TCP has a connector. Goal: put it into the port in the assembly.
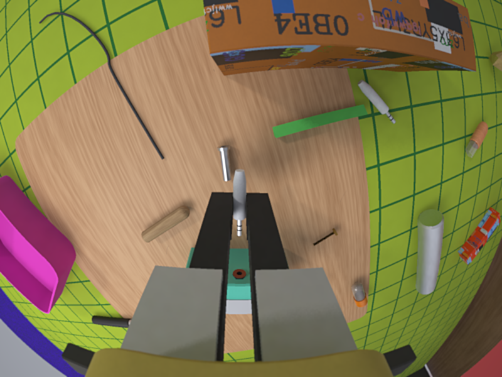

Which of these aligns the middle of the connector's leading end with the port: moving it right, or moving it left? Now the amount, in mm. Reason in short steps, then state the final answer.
Leading end at (239, 234), port at (239, 273)
Gap along the axis ≈ 33.5 mm
Pushed straight in, it lands at (239, 271)
Its miss has a component of 0.2 px left
Scale that way ≈ 1.33 px/mm
Offset = 0.2 / 1.33 = 0.2 mm
Answer: right, 0.2 mm
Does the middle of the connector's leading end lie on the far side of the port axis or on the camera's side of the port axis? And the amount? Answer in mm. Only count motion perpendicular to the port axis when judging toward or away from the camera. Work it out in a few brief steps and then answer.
Leading end at (239, 234), port at (239, 273)
Gap along the axis ≈ 33.5 mm
Pushed straight in, it lands at (239, 271)
Its miss has a component of 2.4 px away from the camera
Scale that way ≈ 0.91 px/mm
Offset = 2.4 / 0.91 = 2.6 mm
Answer: far side, 2.6 mm
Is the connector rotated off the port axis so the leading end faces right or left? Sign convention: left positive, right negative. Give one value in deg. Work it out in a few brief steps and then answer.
Leading end at (239, 234)
30 mm back along its center line: (239, 194)
If it were straight, that would be at (240, 194)
The difference has a component of 0.4 px left
At about 1.64 px/mm, that's 0.4 / 1.64 = 0.2 mm
Its tail end leans asin(0.2 / 30) = 0° that way
Answer: 0
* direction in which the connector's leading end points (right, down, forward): [-0.03, 0.92, 0.40]
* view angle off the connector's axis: 55°
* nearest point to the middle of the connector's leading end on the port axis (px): (239, 237)
